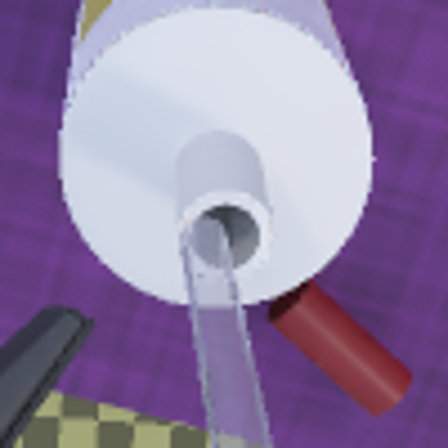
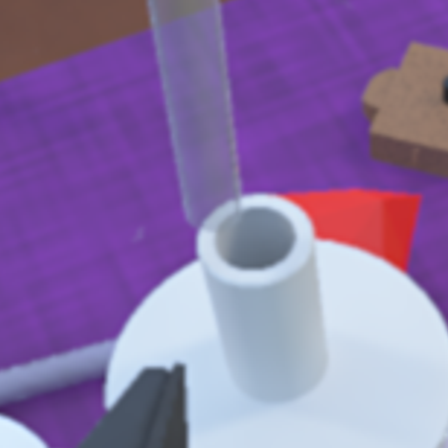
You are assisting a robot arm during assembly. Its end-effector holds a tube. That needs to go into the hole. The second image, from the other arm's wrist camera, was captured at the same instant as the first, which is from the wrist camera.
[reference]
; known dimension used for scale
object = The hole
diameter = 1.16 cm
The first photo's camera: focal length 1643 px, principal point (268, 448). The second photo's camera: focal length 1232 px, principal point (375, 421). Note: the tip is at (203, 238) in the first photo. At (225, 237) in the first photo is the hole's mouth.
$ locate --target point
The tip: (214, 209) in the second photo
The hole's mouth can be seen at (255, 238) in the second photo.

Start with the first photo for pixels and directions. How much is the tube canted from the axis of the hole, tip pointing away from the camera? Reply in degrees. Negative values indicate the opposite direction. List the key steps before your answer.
If it were straight, the tube would be seen about 22° from end-on
It's seen about 24° from end-on
Its rear end leans 24 - 22 = 2° further from the camera, so its tip points nearer to the camera
Answer: -2
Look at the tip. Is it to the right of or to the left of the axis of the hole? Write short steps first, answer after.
Tip at (203, 238), hole at (225, 237)
Gap along the axis ≈ 7.0 mm
Pushed straight in, it lands at (201, 222)
Its miss has a component of 22.1 px to the left
Scale that way ≈ 6.04 px/mm
Offset = 22.1 / 6.04 = 3.7 mm
Answer: left
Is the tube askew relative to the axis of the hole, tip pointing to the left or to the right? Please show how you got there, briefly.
Tip at (203, 238)
50 mm back along its center line: (230, 386)
If it were straight, that would be at (214, 378)
The difference has a component of 15.4 px to the right
At about 7.4 px/mm, that's 15.4 / 7.4 = 2.1 mm
Its rear end leans asin(2.1 / 50) = 2° that way, so its tip points to the left
Answer: left
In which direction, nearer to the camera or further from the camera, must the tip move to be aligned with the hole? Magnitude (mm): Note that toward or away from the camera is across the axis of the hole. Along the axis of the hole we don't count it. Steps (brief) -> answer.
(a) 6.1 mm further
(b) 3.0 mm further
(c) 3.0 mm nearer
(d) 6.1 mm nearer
The first photo: tip at (203, 238), hole at (225, 237)
The second photo: tip at (214, 209), hole at (255, 238)
Let g be the gap along the axis, d the offset away from the first photo's camera, and s the offset to the right in the first photo
s ≈ -3.7 mm
In the first photo it looks -0.2 mm out along the axis: 0.38 g + 0.93 d + 0.02 s = -0.2
In the second photo it looks 4.7 mm out along the axis: 0.64 g - 0.62 d + 0.46 s = 4.7
Solving: g = 7.1 mm, d = -3.0 mm
Answer: b
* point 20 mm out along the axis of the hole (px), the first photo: (230, 285)
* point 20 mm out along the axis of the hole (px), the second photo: (236, 137)
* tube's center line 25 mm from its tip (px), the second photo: (193, 68)
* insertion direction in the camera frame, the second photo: [0.04, 0.51, 0.86]
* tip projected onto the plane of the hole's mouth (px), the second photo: (221, 242)
